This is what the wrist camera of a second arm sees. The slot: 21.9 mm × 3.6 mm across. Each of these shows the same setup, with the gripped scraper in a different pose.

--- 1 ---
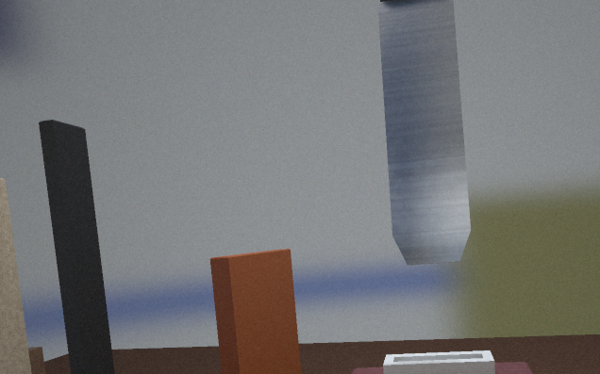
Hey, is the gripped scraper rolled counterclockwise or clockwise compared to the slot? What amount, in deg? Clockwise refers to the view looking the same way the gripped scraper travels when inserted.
2° clockwise
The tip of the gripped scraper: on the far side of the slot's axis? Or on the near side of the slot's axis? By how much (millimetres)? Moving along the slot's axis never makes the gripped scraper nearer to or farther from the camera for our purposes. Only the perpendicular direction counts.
10.7 mm to the far side
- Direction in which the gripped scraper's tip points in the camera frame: [0.06, 1.00, -0.07]
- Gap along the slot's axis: 22.3 mm

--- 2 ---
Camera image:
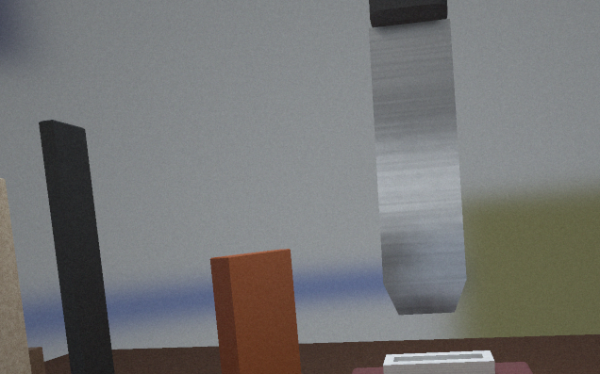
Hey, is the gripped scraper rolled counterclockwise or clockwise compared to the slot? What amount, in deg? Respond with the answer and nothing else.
0°
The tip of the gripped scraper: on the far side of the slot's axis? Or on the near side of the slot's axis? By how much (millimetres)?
2.3 mm to the far side
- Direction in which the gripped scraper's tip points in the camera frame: [0.06, 1.00, -0.03]
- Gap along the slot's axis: 10.7 mm

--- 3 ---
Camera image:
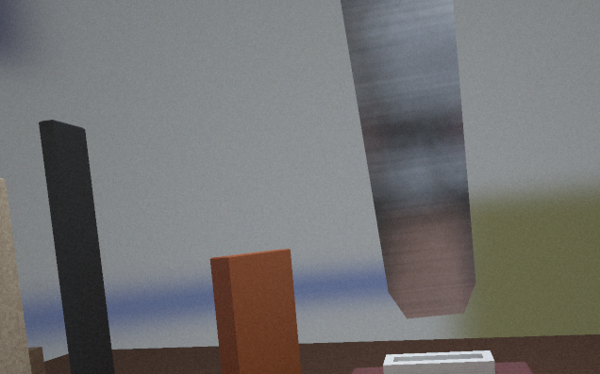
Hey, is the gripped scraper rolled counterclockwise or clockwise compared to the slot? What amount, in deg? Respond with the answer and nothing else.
0°
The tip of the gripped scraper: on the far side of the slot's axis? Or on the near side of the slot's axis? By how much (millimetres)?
0.1 mm to the near side
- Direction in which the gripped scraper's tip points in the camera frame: [0.15, 0.91, 0.38]
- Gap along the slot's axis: 10.8 mm
